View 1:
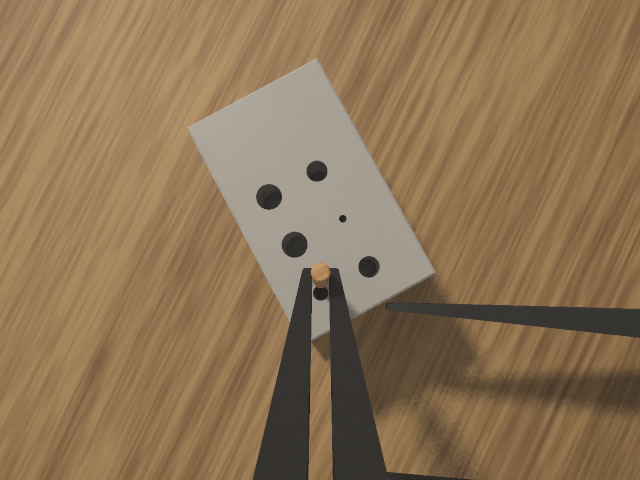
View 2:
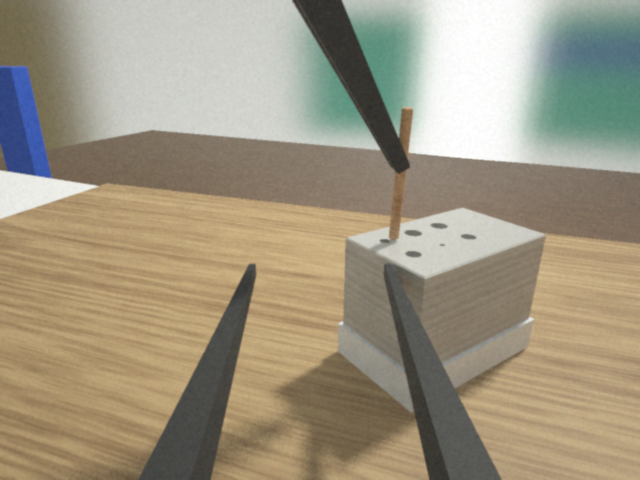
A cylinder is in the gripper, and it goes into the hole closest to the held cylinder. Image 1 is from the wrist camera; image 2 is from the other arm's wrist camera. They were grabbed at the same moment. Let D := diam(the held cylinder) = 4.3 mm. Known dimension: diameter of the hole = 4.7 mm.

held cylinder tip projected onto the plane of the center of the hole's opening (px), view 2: (393, 240)
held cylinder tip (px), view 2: (393, 238)
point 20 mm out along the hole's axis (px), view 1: (318, 293)
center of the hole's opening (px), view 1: (320, 293)
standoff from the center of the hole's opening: 1.1 mm
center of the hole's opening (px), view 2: (384, 240)
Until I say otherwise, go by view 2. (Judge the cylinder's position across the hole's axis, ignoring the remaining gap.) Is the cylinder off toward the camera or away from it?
away
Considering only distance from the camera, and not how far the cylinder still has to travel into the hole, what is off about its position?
It is too far from the camera
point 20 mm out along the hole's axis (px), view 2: (387, 195)
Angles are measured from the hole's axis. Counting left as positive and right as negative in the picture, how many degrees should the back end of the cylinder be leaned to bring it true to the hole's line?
2°
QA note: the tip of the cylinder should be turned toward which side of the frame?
Right
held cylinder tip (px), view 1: (320, 280)
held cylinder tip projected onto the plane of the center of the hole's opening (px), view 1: (320, 280)
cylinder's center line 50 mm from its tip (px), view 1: (320, 272)
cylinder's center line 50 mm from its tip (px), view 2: (406, 116)
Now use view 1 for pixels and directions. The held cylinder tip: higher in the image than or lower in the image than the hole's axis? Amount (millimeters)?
higher, 3.7 mm
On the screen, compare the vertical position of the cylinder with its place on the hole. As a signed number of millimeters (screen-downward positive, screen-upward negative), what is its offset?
-3.7 mm
